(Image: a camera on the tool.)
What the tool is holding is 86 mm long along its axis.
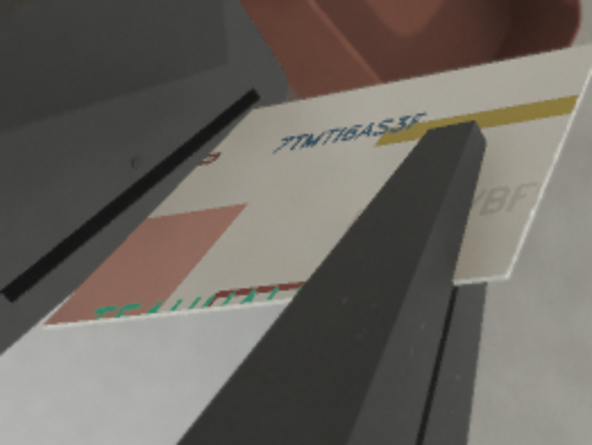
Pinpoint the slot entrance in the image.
(150, 179)
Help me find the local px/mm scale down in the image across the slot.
5.2
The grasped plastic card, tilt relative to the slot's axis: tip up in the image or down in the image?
Down
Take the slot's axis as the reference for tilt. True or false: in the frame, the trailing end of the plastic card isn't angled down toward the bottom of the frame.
True
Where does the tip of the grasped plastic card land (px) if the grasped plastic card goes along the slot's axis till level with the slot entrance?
(129, 198)
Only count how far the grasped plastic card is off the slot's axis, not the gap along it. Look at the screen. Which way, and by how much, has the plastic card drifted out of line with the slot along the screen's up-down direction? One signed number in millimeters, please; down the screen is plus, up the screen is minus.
+4 mm
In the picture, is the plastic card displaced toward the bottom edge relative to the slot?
Yes
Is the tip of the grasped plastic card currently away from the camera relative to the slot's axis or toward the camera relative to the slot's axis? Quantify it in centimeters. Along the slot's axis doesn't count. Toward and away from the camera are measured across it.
Toward, 0.3 cm
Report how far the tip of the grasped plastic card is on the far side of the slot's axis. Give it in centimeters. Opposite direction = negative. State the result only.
-0.3
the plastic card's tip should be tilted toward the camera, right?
no
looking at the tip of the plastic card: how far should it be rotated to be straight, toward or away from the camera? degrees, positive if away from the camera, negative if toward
+4°
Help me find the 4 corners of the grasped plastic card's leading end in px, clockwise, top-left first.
(248, 113), (250, 116), (52, 321), (48, 318)
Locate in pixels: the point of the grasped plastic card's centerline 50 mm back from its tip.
(380, 167)
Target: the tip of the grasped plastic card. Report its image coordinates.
(164, 202)
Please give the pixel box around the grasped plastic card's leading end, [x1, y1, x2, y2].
[48, 113, 250, 321]
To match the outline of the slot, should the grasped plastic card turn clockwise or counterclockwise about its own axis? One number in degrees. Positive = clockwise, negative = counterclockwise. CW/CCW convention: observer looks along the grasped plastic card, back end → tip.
+1
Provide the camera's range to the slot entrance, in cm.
19.1 cm
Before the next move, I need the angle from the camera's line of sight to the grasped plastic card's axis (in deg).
38°
